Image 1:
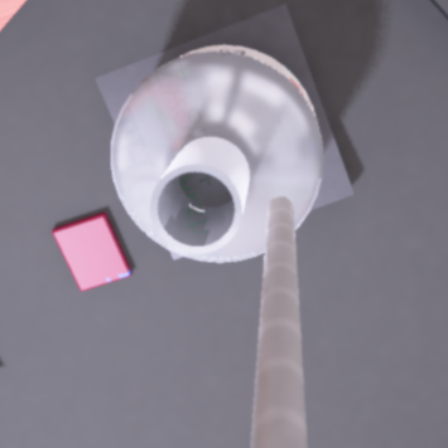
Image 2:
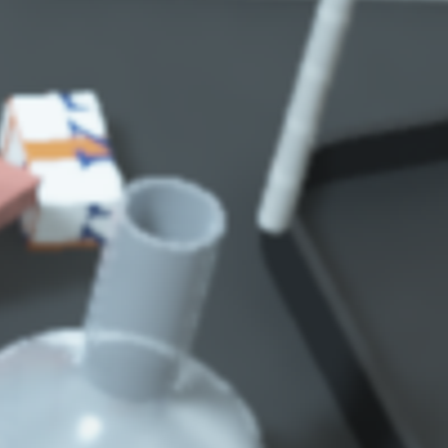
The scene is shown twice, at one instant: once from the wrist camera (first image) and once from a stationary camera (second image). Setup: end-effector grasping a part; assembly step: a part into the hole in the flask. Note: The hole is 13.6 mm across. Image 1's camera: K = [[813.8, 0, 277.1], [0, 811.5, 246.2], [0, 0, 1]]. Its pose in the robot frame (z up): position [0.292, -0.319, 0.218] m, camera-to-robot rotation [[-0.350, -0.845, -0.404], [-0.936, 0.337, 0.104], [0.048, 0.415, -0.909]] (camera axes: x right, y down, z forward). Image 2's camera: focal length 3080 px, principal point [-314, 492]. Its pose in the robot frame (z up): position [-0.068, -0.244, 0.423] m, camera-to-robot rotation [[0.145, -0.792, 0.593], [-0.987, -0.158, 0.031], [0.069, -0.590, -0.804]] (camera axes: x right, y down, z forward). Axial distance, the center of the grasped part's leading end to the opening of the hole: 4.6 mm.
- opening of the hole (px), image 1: [196, 209]
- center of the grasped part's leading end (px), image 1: [280, 208]
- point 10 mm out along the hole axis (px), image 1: [190, 224]
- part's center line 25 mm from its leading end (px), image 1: [280, 250]
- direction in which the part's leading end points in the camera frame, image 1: [0.01, -0.28, 0.96]
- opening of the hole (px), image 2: [170, 213]
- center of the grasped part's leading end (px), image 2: [273, 221]
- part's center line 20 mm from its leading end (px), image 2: [305, 112]
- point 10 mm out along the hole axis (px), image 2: [184, 160]
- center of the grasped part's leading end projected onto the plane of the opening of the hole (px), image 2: [266, 245]
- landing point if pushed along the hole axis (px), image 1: [280, 202]

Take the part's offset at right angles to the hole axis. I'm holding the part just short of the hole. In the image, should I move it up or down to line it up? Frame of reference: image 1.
down

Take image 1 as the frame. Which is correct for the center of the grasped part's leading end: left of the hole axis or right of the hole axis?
right
